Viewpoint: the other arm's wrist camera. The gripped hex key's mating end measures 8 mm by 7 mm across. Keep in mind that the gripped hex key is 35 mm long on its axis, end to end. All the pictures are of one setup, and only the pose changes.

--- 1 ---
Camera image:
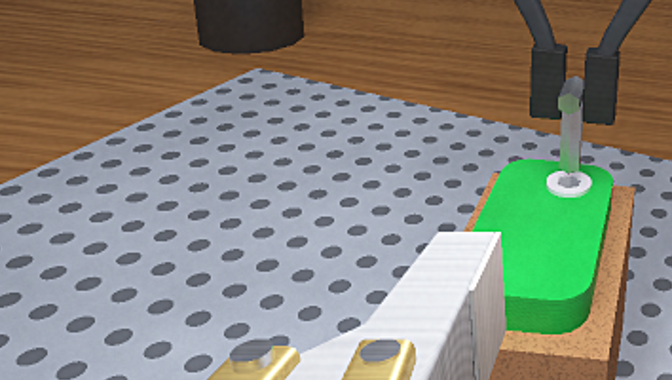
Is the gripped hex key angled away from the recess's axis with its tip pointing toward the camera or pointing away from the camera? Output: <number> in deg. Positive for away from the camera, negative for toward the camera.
0
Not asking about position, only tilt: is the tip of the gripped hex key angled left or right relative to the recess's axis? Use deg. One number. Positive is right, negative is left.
0
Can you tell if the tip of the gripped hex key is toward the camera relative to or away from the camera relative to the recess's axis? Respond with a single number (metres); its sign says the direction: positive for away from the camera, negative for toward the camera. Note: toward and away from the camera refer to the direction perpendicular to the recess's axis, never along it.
0.0000
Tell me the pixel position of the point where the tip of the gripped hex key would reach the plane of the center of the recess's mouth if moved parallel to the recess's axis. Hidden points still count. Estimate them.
(569, 181)

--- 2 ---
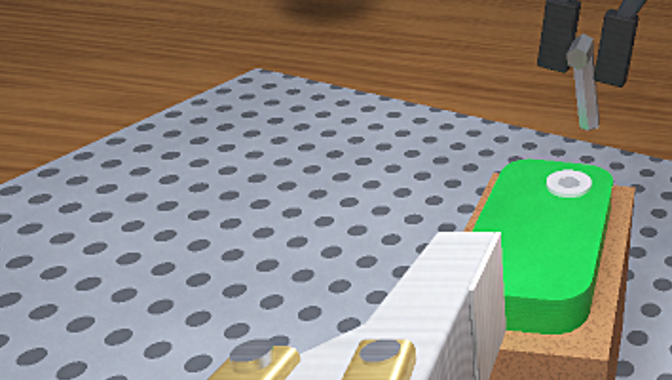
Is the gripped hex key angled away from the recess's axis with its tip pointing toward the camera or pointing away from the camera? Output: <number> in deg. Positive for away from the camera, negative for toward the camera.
-1
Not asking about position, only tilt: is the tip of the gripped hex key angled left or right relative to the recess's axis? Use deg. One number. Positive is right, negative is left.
+8
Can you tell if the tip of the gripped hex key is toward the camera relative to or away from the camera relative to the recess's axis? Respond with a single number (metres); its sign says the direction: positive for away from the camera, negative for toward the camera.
+0.0117
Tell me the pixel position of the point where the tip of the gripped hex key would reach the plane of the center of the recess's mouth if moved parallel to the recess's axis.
(587, 165)

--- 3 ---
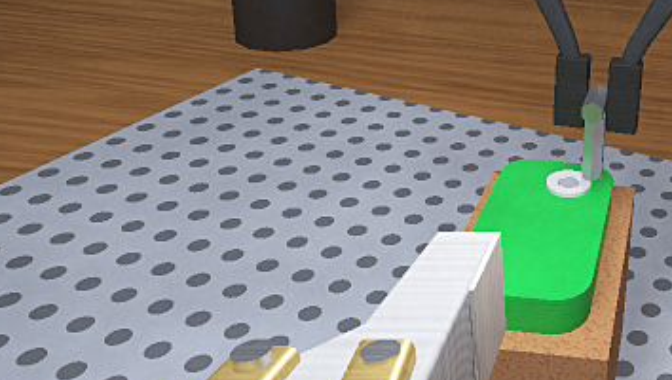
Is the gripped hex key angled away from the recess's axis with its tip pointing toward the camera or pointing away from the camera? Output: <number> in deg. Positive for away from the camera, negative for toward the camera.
0
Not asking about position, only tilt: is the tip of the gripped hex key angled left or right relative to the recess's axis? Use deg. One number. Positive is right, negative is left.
0
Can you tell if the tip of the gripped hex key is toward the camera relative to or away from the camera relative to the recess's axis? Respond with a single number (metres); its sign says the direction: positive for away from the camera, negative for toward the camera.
+0.0008
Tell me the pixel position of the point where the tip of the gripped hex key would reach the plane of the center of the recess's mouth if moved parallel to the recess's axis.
(591, 181)

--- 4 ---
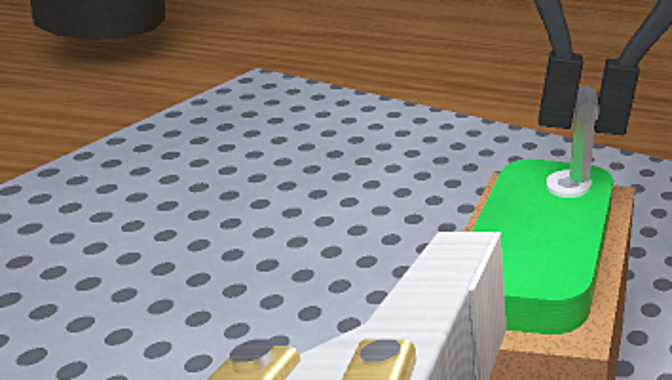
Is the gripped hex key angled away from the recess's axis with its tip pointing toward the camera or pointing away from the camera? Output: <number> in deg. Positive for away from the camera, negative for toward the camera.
-2
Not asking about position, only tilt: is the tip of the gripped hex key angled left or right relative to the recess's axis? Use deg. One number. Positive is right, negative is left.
-1
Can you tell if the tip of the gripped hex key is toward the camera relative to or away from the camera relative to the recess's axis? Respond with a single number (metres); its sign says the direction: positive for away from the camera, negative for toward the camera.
-0.0022
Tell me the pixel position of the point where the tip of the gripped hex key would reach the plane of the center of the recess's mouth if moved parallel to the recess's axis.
(579, 185)

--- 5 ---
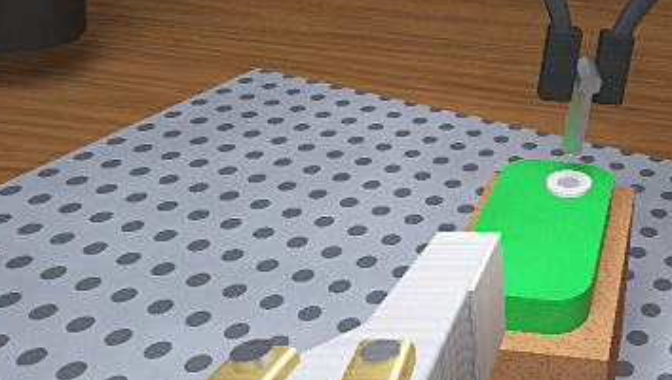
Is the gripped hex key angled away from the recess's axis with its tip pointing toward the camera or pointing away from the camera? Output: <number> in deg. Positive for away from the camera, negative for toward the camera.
-1
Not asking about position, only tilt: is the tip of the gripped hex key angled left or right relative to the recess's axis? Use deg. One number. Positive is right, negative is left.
-6
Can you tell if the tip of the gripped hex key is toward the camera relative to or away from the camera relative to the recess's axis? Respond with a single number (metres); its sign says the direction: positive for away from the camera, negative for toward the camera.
+0.0016
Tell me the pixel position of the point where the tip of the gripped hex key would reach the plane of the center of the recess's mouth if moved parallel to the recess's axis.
(569, 179)

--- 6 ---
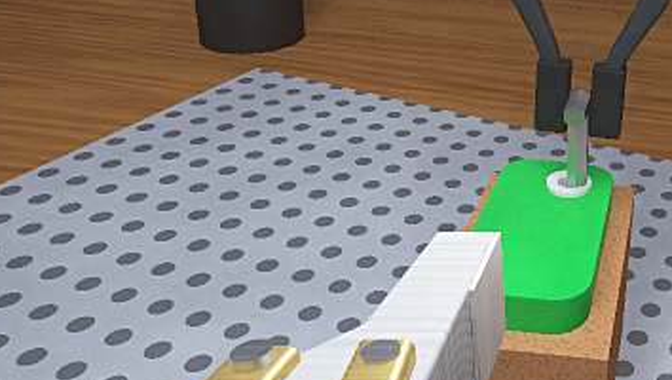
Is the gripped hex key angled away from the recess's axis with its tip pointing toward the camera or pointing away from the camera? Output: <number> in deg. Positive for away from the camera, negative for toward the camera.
-2
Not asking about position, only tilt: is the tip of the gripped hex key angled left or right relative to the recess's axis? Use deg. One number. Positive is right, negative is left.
+2
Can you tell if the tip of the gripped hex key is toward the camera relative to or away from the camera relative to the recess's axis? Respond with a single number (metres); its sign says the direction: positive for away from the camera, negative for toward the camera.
-0.0023
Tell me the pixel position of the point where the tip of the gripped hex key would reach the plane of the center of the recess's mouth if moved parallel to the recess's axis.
(576, 185)
